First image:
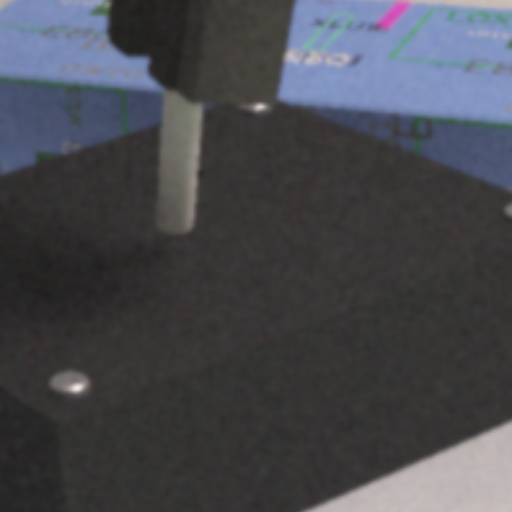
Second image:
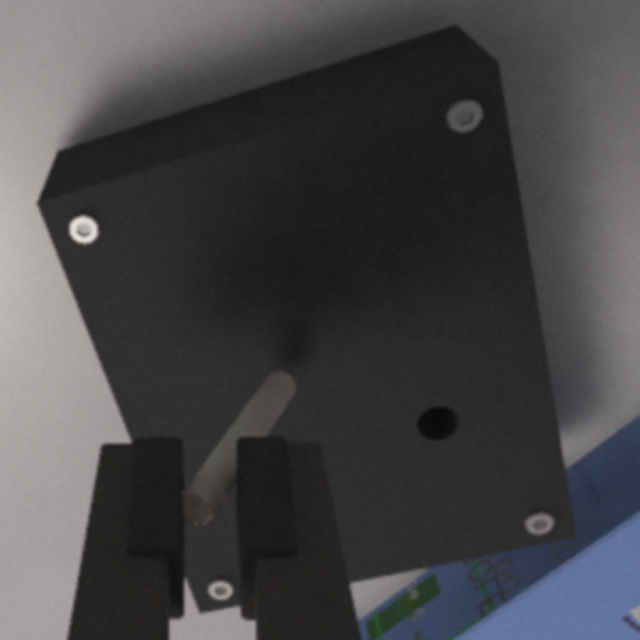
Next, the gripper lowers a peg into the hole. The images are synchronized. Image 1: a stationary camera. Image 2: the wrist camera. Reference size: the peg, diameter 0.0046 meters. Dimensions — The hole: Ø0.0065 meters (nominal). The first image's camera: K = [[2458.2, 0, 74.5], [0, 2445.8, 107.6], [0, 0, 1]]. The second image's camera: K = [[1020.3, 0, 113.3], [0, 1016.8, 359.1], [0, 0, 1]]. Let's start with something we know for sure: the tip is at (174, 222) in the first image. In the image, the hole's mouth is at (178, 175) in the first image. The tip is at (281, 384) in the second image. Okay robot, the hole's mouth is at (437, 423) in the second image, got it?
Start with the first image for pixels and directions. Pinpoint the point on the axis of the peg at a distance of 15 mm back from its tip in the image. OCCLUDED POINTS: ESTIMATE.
(180, 135)

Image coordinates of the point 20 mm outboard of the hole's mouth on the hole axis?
(171, 38)

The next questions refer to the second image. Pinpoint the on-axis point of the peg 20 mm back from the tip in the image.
(236, 449)

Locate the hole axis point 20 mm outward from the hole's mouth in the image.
(466, 500)

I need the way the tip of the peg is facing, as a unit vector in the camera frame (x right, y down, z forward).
[0.43, -0.42, 0.80]

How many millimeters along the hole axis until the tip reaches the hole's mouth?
4.8 mm

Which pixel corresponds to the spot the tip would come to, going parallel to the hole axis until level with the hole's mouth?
(279, 368)

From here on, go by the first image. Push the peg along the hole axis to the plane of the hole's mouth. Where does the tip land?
(176, 257)

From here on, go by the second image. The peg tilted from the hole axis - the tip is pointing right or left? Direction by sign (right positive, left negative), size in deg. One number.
20

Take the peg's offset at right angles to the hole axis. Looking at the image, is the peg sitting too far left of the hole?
Yes

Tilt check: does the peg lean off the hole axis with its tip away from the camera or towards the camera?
away

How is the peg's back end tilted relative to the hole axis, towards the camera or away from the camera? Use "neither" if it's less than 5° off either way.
towards

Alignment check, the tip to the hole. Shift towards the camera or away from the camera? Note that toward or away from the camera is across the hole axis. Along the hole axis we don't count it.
away

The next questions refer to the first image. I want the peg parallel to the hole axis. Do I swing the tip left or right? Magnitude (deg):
5° right

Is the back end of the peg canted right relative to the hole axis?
yes
